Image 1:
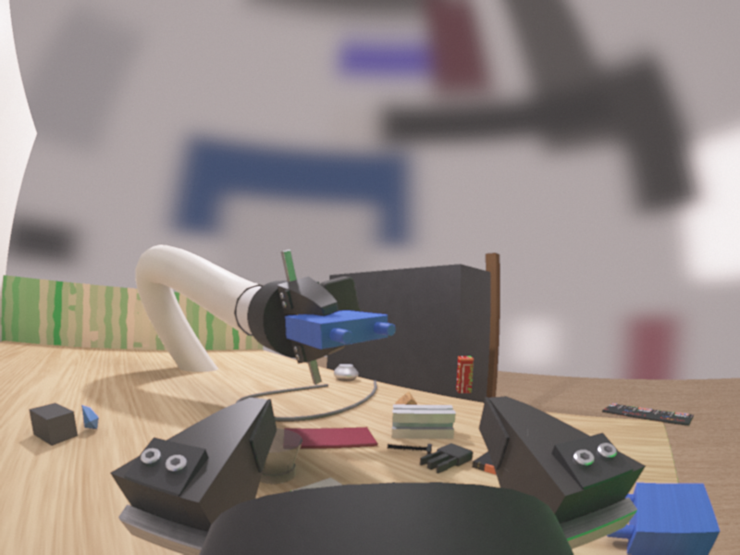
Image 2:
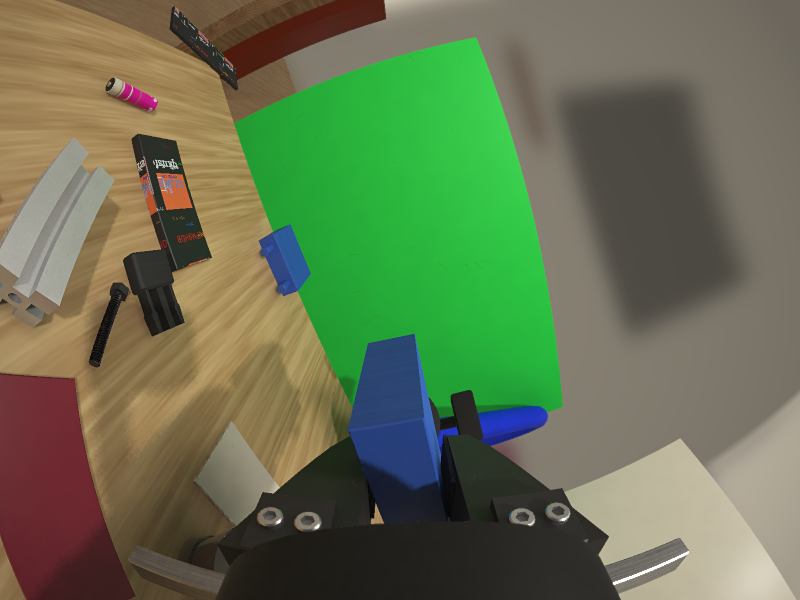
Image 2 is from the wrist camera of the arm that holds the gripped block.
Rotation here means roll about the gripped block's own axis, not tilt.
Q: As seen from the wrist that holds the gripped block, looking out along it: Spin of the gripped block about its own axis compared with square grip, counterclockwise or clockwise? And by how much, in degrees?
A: 12 degrees counterclockwise
